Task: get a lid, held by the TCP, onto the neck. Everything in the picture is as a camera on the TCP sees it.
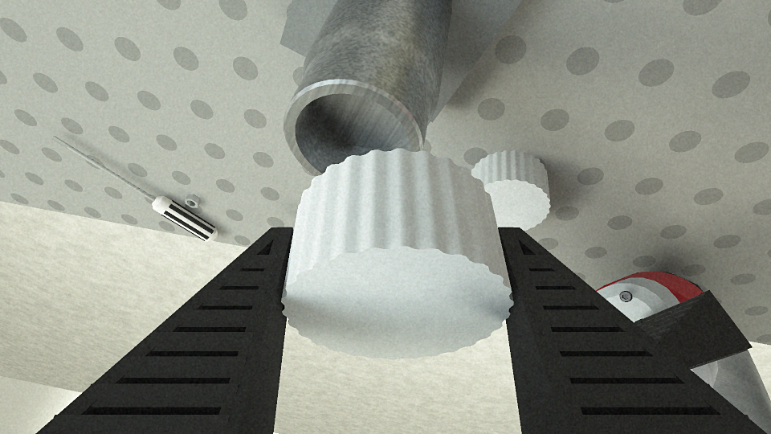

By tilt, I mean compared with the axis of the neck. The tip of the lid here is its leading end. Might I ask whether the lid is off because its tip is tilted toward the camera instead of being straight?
No

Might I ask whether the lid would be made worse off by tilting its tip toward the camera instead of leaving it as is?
No

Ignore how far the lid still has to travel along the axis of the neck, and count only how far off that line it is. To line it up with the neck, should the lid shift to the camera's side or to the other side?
the other side

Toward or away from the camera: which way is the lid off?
Toward the camera

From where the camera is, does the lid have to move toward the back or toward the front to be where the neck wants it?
back

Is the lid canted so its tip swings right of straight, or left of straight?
Left

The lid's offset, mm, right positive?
15.9 mm

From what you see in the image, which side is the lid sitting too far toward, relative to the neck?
The right

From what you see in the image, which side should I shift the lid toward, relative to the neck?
The left
